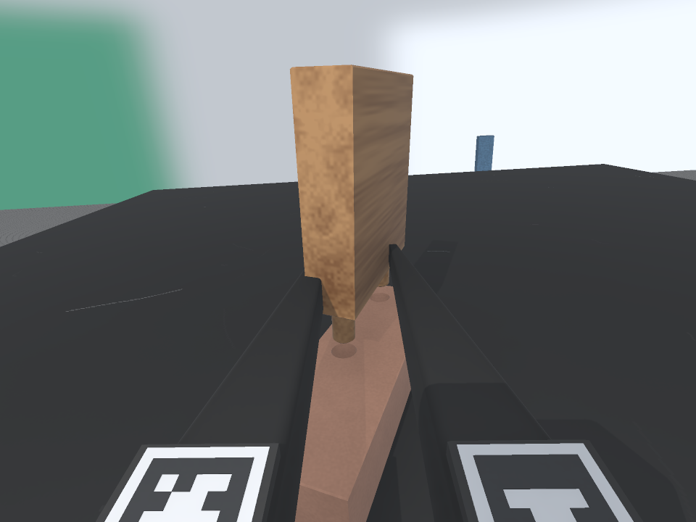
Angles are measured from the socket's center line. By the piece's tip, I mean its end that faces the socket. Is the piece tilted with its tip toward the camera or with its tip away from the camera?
It's tilted 3° with its tip away from the camera.

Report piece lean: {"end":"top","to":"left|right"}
{"end":"top","to":"right"}

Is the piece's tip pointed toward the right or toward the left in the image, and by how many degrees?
Toward the left, 3°

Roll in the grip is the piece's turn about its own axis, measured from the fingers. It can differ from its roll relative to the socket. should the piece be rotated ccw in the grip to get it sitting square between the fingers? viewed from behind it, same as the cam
yes
